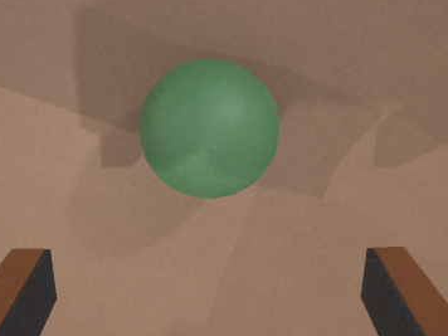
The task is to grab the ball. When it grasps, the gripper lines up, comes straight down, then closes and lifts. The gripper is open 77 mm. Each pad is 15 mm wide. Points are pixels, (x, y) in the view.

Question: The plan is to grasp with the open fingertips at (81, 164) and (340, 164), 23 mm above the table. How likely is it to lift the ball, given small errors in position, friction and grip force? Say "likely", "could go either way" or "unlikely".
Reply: likely
